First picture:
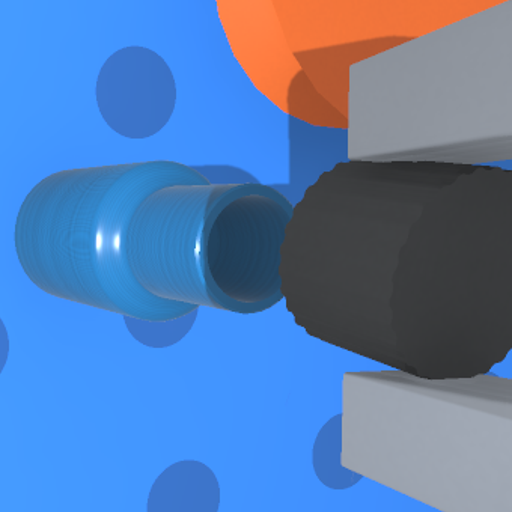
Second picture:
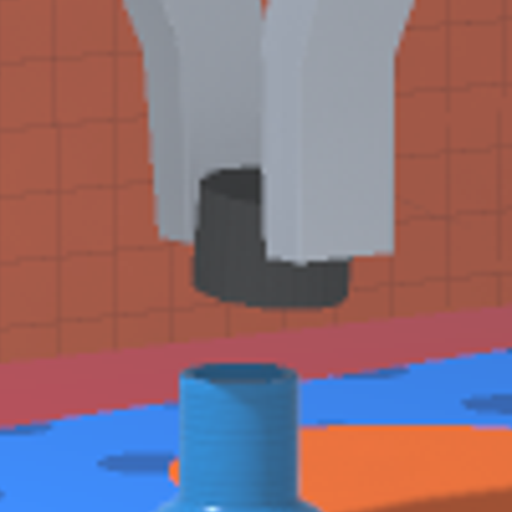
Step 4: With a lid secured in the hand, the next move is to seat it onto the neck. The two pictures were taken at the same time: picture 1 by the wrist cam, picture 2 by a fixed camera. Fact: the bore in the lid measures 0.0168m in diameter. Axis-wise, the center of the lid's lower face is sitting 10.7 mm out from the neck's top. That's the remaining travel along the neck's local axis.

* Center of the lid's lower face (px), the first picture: (354, 251)
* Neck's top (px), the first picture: (252, 249)
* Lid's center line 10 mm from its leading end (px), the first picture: (437, 270)
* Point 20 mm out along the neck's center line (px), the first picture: (392, 260)
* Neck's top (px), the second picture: (238, 373)
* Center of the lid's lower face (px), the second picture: (269, 288)
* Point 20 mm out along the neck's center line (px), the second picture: (239, 222)
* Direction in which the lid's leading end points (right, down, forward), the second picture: [-0.06, 0.94, 0.33]
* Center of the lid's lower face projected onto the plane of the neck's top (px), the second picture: (268, 369)
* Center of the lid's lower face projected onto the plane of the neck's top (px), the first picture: (285, 246)
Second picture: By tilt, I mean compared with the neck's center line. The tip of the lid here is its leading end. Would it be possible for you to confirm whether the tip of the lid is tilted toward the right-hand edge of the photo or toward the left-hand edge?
It is tilted toward the left-hand edge.
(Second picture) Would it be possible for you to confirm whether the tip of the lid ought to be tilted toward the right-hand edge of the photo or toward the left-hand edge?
It ought to be tilted toward the right-hand edge.
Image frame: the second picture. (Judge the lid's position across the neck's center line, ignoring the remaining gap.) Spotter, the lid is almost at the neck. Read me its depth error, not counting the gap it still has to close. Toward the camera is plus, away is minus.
-3 mm
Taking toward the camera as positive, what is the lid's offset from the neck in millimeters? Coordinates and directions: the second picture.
-3 mm
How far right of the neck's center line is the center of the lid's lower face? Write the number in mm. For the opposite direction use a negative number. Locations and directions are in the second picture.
4
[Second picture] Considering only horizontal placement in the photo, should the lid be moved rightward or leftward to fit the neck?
It should be moved leftward.
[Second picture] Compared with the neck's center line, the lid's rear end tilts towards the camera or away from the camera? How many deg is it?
5.3° towards
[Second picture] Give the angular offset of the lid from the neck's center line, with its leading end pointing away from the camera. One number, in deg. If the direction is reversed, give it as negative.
5.3
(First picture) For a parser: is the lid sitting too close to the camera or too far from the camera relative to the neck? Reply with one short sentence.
It is too far from the camera.
